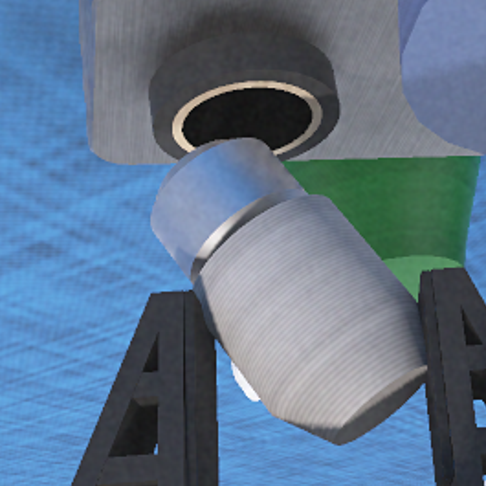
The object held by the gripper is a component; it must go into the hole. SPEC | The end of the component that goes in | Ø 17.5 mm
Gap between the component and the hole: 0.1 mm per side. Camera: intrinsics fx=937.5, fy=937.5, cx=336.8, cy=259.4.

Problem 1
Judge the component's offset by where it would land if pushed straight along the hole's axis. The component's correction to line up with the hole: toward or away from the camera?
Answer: Away
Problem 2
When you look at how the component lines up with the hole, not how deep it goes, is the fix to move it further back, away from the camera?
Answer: Yes
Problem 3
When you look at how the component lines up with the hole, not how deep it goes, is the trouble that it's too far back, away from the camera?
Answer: No
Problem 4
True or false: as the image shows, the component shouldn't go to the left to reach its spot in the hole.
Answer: True
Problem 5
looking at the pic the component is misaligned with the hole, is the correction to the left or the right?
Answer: to the right
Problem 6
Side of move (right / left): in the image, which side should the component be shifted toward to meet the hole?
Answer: Right
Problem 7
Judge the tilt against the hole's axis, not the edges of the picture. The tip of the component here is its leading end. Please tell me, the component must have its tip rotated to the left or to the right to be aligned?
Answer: To the right.
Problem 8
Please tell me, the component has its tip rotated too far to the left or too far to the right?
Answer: Too far to the left.
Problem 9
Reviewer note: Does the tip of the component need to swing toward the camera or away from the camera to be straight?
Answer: The tip needs to swing 5° toward the camera.
